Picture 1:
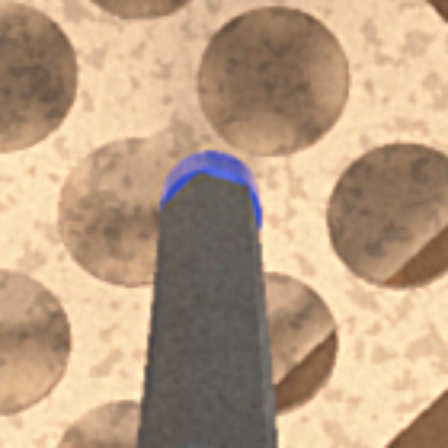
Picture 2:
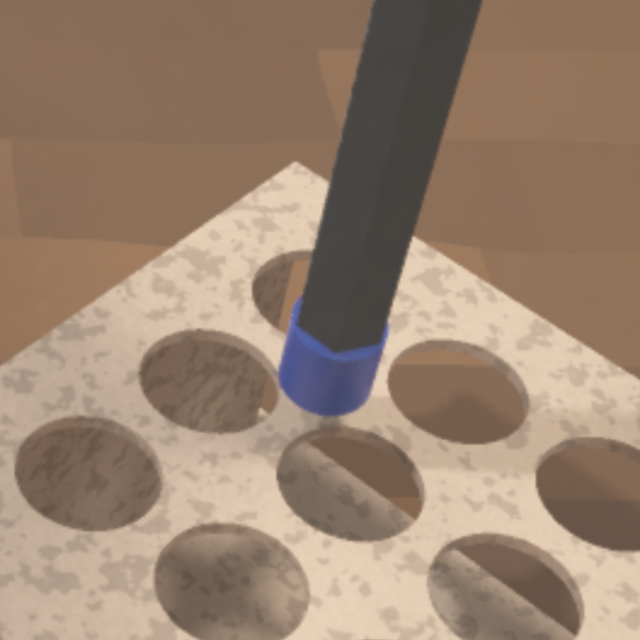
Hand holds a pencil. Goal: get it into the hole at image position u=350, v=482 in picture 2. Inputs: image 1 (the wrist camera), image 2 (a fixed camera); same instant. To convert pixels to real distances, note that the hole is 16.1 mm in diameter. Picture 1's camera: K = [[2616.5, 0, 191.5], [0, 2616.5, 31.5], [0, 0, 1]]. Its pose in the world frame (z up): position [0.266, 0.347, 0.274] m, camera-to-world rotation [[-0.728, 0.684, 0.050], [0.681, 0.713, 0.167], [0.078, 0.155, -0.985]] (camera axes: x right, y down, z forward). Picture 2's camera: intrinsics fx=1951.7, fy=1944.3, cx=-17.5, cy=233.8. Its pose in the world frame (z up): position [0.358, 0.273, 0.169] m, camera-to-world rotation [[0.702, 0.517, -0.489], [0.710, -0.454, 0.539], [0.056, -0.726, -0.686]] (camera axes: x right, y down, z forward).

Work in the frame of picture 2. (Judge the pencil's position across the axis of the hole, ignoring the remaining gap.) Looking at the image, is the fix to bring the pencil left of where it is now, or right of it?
The fix is to bring it right.

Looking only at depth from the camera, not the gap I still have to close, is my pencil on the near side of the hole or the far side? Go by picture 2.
It's on the far side.

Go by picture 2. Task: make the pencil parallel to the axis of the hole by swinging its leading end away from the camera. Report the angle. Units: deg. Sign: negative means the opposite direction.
-5

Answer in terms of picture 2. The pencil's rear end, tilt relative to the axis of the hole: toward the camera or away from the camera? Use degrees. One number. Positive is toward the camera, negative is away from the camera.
5
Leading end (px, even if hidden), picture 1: (211, 198)
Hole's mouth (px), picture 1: (133, 212)
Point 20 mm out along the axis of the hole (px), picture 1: (145, 258)
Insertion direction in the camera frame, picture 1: [-0.08, -0.16, 0.98]
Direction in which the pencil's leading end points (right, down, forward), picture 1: [0.01, -0.13, 0.99]
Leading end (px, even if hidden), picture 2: (323, 384)
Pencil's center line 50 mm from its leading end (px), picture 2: (414, 44)
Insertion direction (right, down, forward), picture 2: [-0.06, 0.73, 0.69]
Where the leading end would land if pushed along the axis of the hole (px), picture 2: (311, 429)
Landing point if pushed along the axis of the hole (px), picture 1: (204, 182)

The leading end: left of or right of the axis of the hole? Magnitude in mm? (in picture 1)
Right, 7.5 mm

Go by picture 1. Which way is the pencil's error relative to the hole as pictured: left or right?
Right
